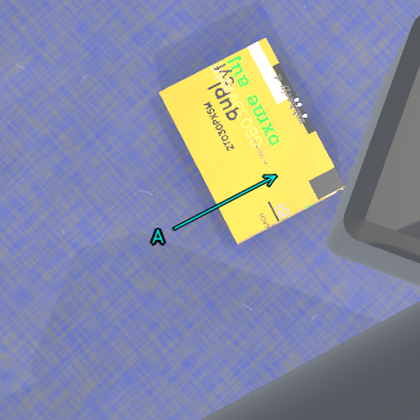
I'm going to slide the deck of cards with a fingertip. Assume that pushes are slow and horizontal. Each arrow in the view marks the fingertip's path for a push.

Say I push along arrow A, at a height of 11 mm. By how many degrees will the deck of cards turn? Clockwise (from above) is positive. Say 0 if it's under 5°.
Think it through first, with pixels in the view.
The push goes from [174, 228] to [275, 176].
In the view, it goes mostly right.
The center of mass is at [251, 141].
The push's line passes below the center of mass.
Pushing right, below the center of mass, turns it counterclockwise.
Answer: -36
